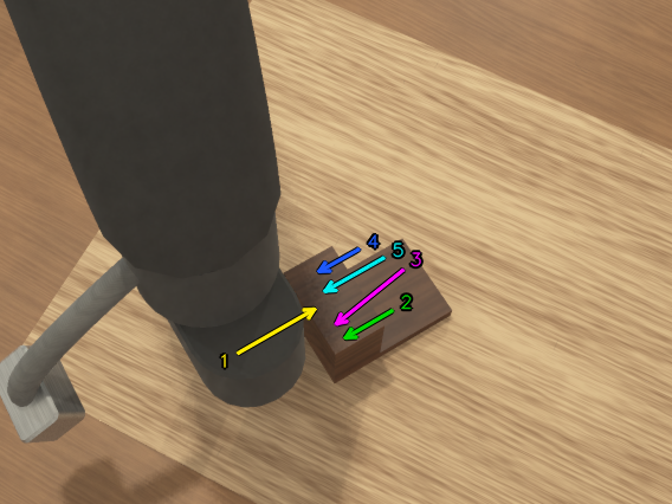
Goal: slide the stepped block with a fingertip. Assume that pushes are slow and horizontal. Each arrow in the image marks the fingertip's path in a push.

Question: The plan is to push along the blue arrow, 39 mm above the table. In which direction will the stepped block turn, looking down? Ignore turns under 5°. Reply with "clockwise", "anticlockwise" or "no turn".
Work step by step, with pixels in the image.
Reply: The push goes from [358, 249] to [319, 271].
In the image, it goes mostly left.
The center of mass is at [345, 312]. Projected to the push's height, it's at [346, 304].
The push's line passes above the center of mass.
Pushing left, above the center of mass, turns it counterclockwise.
Answer: anticlockwise
